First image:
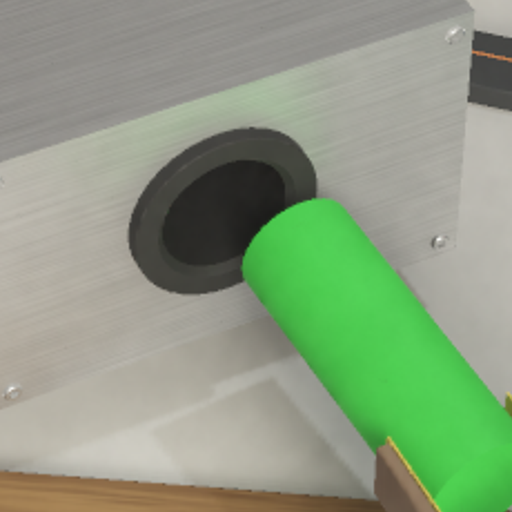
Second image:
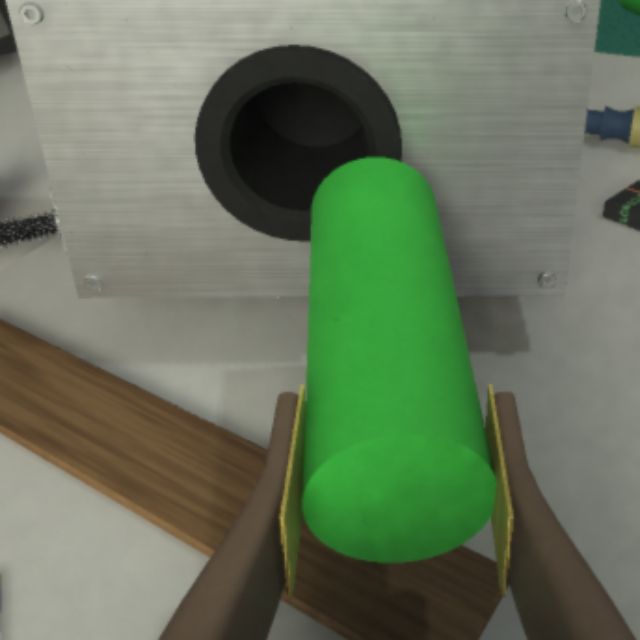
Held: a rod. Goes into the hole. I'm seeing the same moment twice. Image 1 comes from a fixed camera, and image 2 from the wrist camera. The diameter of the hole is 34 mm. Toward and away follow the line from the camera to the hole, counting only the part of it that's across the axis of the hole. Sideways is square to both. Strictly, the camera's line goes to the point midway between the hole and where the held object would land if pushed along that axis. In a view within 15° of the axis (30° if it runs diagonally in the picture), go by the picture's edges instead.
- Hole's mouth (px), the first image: (227, 218)
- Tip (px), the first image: (295, 245)
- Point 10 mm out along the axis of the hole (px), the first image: (245, 244)
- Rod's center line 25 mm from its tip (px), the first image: (346, 311)
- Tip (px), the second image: (374, 212)
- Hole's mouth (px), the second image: (298, 152)
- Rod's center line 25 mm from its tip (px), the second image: (379, 271)
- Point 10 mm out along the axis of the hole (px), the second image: (293, 170)
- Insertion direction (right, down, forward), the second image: [0.00, -0.50, 0.87]
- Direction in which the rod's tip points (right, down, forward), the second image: [-0.07, -0.55, 0.83]
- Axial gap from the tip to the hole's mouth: 1.7 mm
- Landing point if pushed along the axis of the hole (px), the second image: (374, 209)
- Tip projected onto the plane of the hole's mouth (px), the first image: (292, 241)

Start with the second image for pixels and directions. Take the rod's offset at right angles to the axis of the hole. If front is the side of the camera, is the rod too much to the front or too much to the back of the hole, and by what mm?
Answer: Too much to the back, 12.5 mm.

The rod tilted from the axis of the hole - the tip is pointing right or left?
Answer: Left

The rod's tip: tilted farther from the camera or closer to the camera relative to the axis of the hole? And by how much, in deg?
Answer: 3° closer

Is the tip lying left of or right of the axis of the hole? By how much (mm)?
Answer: 20.6 mm right
